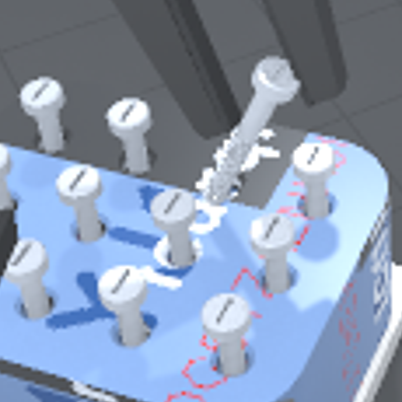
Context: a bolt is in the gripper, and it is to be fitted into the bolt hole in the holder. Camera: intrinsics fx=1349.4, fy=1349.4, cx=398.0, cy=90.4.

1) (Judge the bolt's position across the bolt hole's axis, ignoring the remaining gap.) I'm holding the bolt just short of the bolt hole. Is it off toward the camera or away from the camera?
It's off toward the camera.

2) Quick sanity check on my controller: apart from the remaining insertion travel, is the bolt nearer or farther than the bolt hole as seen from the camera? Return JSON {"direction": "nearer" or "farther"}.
{"direction": "nearer"}

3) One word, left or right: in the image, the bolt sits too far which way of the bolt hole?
left

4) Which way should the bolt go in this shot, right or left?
It should go right.

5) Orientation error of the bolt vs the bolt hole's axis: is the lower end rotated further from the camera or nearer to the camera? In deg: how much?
8 deg further
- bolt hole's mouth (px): (225, 181)
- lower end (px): (213, 197)
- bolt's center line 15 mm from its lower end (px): (251, 125)
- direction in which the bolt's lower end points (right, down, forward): [-0.41, 0.66, 0.63]
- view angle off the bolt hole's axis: 45 deg
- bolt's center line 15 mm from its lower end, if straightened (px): (200, 115)
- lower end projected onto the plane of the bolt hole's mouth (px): (215, 209)
